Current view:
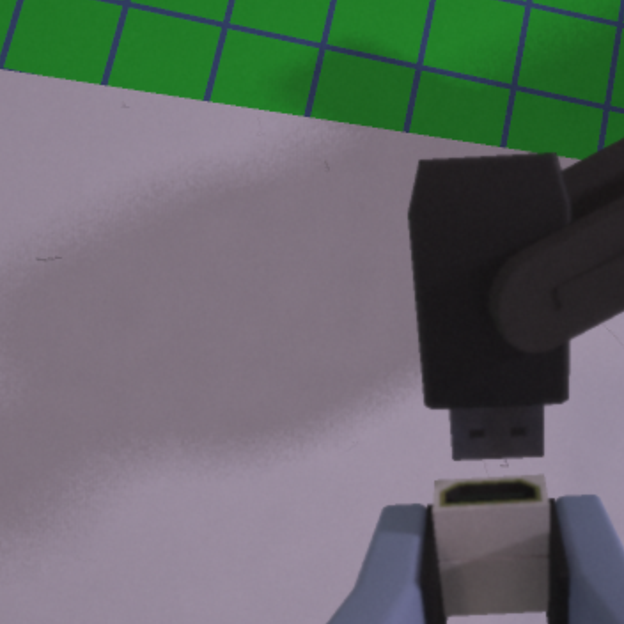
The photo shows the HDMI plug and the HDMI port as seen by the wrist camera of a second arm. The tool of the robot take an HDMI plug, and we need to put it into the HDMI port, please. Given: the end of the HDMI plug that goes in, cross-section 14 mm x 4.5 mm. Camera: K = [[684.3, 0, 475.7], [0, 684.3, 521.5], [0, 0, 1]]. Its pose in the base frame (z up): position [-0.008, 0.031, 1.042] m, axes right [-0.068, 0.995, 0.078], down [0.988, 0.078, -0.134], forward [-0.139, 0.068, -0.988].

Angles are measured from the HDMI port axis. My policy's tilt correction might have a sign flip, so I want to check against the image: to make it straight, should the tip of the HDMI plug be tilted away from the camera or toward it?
The tip should be tilted away from the camera.

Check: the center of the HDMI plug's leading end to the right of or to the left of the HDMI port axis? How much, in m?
Right, 0.0015 m

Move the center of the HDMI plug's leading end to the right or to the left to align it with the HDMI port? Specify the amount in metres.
Left, 0.0015 m

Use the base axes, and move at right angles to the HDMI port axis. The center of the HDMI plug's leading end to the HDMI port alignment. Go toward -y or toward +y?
-y

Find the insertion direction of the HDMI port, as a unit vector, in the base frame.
[0.69, 0.16, -0.70]

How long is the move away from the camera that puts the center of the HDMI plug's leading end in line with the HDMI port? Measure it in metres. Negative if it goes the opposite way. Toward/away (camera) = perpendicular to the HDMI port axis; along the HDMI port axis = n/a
-0.0005

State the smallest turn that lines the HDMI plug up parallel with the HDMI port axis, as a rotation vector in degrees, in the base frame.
[-1, 10, 1]

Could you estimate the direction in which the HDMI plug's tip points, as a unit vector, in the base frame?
[0.81, 0.15, -0.57]

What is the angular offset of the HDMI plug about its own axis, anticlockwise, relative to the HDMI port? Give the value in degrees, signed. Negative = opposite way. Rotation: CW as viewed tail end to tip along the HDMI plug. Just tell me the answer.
-1

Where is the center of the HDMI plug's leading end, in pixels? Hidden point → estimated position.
[498, 453]

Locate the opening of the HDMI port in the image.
[490, 492]

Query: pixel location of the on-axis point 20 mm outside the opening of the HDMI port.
[484, 377]

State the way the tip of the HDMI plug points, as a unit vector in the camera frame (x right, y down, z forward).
[0.05, 0.89, 0.46]

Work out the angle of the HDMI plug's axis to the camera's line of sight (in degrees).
68°

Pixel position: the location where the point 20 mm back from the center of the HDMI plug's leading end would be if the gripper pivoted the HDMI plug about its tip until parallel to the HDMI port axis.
[493, 329]

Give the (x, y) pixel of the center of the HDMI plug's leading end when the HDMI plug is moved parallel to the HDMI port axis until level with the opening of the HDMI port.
[499, 490]
